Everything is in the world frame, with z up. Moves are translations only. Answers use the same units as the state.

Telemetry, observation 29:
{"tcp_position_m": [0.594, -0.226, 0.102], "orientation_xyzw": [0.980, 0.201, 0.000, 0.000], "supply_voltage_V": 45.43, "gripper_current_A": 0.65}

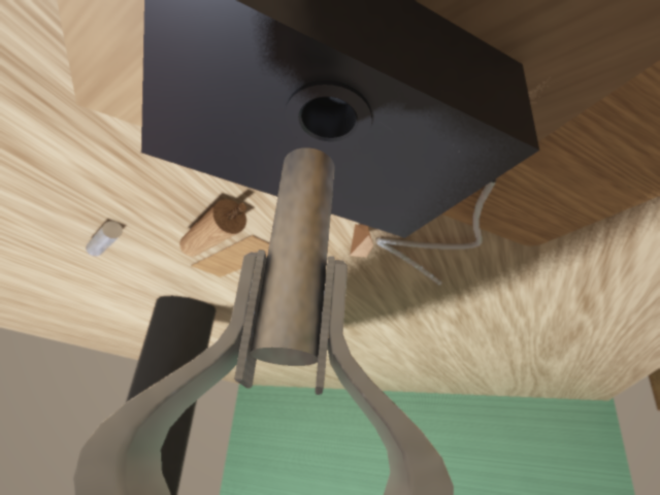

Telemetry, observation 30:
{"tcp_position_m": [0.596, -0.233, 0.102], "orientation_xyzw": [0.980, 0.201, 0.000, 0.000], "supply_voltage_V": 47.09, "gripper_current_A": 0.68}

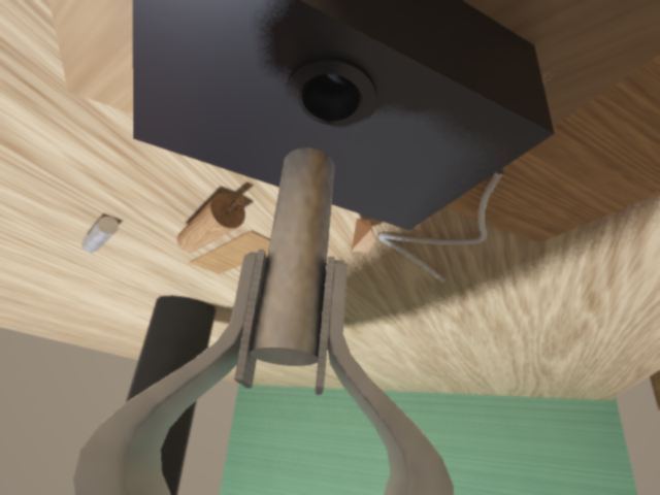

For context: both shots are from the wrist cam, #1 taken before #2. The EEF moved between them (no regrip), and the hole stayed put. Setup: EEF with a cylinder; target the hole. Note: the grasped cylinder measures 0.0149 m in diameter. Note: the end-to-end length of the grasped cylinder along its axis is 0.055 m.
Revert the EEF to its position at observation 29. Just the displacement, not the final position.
[-0.002, 0.007, 0.000]
